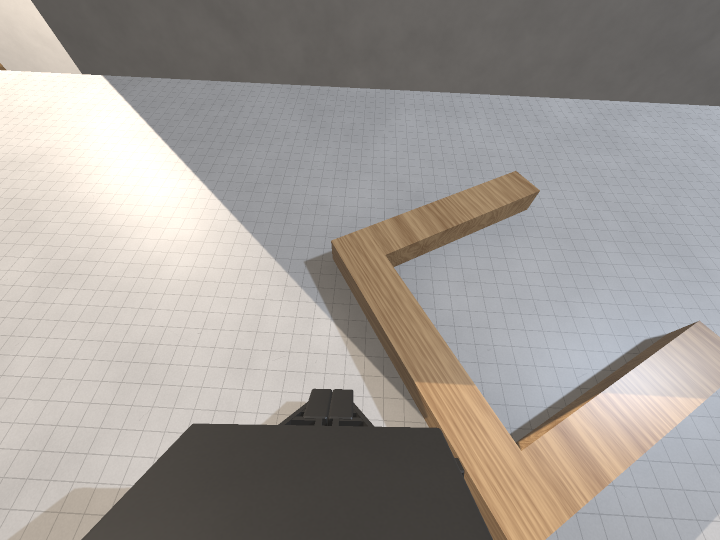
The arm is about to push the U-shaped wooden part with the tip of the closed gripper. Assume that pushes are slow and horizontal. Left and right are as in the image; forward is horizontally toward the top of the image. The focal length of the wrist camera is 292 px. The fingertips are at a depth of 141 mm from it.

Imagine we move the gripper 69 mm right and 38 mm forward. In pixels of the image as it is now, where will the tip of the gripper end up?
(459, 324)

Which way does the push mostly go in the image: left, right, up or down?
right

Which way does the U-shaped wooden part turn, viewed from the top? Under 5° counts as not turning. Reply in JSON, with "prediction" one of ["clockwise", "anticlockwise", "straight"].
{"prediction": "straight"}
